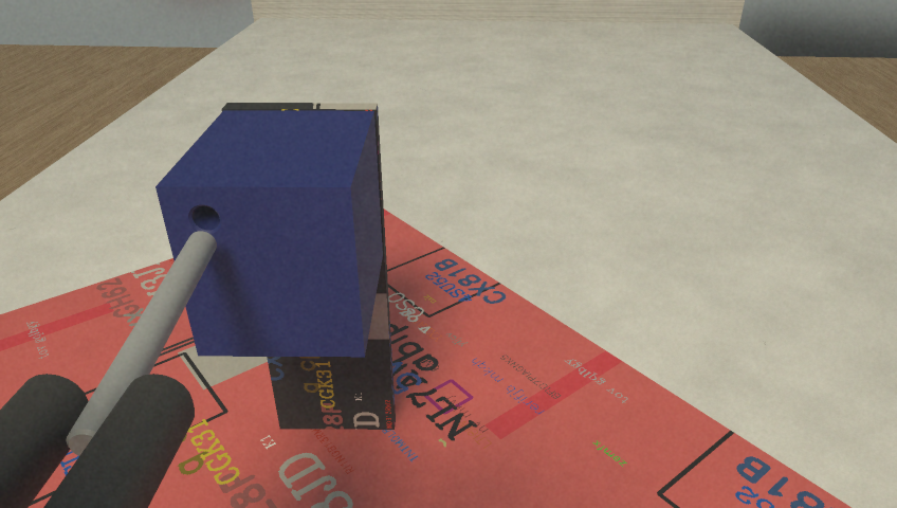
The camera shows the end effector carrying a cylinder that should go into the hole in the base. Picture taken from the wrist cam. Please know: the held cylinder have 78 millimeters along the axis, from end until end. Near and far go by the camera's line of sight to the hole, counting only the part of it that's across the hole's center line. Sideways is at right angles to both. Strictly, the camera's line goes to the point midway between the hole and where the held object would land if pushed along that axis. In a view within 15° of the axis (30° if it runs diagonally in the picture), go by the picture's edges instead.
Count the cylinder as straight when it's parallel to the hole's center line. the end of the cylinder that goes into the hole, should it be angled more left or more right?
right
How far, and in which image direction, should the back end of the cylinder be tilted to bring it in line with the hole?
2° to the left
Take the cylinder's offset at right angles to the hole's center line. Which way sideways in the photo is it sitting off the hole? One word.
right
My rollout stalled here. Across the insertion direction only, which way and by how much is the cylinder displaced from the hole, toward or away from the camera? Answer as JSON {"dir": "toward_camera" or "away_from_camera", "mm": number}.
{"dir": "away_from_camera", "mm": 2}
